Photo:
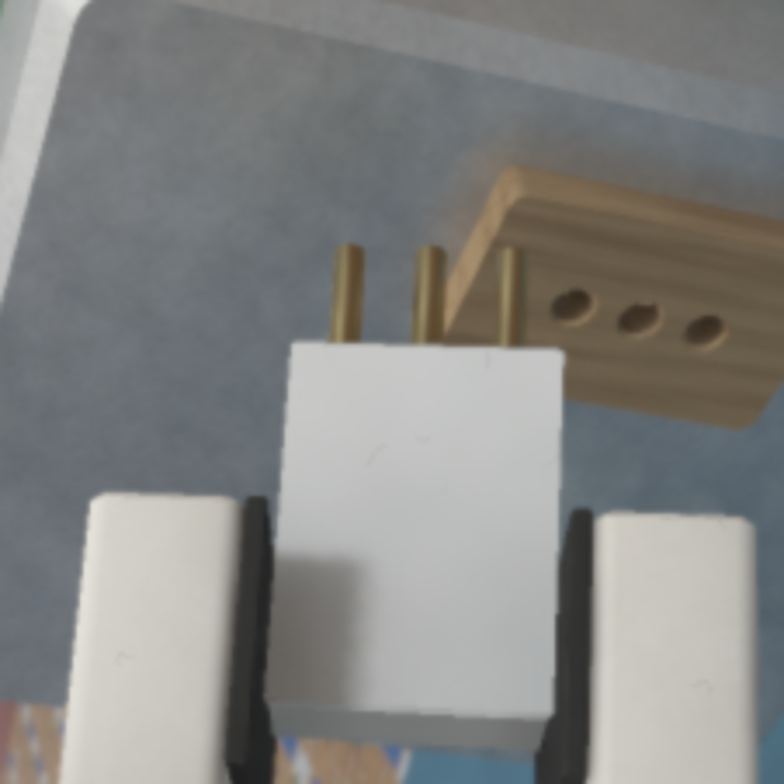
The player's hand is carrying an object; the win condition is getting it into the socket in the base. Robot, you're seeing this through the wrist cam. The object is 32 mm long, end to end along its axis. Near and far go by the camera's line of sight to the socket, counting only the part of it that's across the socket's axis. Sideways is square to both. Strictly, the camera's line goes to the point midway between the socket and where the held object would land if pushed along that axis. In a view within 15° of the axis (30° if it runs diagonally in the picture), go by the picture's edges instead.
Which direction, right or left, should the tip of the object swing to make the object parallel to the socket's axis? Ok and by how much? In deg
left, 15 degrees
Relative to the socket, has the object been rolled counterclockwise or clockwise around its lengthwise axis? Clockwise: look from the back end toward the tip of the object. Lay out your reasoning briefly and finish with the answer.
Across its tip, its midline runs from [336, 251] to [527, 256]
Matched to the socket, that would run from [342, 232] to [518, 275]
So it's rolled about 21° counterclockwise
Answer: counterclockwise
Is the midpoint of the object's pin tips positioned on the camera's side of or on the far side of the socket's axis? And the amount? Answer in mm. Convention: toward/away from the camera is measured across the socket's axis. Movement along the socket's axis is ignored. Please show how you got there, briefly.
Tip at [431, 254], socket at [640, 321]
Gap along the axis ≈ 4.1 mm
Pushed straight in, it lands at [421, 213]
Its miss has a component of 171.4 px towards the camera
Scale that way ≈ 11.53 px/mm
Offset = 171.4 / 11.53 = 14.9 mm
Answer: camera's side, 14.9 mm
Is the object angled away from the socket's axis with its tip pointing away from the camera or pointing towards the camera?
towards
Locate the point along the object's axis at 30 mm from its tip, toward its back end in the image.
[407, 702]
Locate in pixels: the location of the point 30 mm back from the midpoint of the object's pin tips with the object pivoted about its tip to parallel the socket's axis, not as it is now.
[515, 612]
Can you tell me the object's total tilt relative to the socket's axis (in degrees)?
21 degrees
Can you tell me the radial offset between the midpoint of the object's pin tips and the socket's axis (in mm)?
18.9 mm
